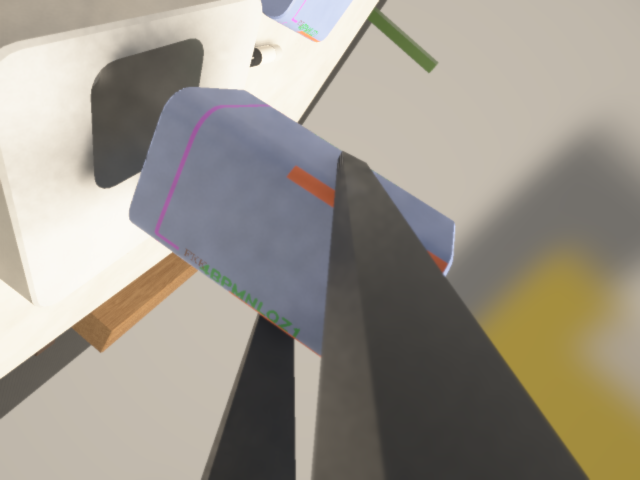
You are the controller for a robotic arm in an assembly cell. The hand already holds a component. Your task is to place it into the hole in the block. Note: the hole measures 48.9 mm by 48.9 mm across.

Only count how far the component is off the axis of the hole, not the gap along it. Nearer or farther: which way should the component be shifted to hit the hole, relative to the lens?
Farther
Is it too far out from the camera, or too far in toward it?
Too far in toward the camera, 1 mm.
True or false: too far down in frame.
True
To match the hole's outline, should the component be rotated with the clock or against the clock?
against
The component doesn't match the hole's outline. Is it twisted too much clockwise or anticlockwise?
clockwise
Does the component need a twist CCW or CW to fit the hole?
It needs a 19° twist CCW.
